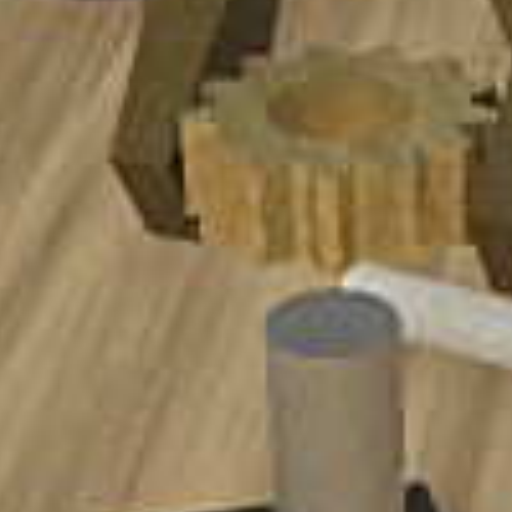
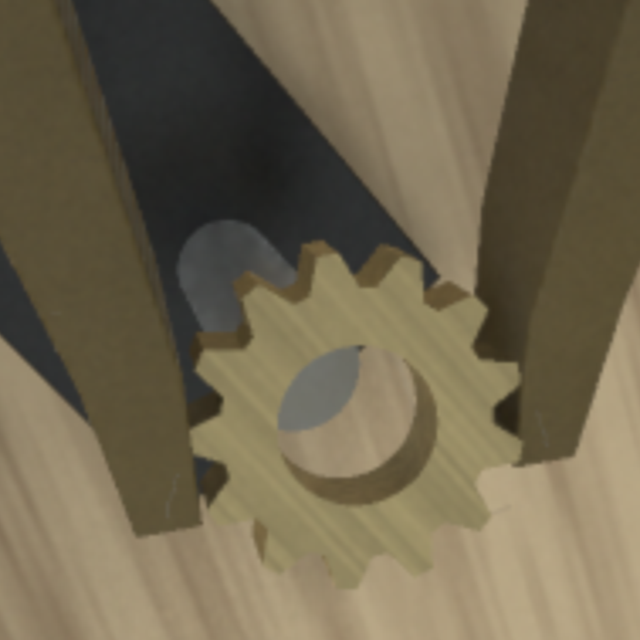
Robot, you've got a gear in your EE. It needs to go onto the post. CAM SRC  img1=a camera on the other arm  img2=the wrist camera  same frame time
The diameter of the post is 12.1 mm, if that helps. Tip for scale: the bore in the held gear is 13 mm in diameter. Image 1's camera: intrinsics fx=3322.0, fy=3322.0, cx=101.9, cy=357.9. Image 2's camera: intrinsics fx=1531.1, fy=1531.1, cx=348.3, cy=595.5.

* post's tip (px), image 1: [332, 323]
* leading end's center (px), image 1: [345, 201]
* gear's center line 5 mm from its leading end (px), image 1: [342, 149]
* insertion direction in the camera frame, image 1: [0.07, 0.84, 0.53]
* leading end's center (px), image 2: [341, 403]
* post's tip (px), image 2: [295, 367]
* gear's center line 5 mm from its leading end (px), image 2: [350, 416]
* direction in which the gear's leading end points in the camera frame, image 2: [-0.16, -0.32, 0.93]
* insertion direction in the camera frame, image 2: [-0.19, -0.36, 0.91]
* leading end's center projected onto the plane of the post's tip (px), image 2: [315, 369]
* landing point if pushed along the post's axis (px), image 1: [349, 329]

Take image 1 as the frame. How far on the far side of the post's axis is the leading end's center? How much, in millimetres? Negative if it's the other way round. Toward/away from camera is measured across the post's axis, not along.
-1.1

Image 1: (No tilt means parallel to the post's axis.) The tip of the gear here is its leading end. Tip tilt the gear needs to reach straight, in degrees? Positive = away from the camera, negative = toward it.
+3°

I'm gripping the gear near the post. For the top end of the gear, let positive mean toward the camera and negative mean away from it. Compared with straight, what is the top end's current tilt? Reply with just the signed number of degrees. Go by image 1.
-3
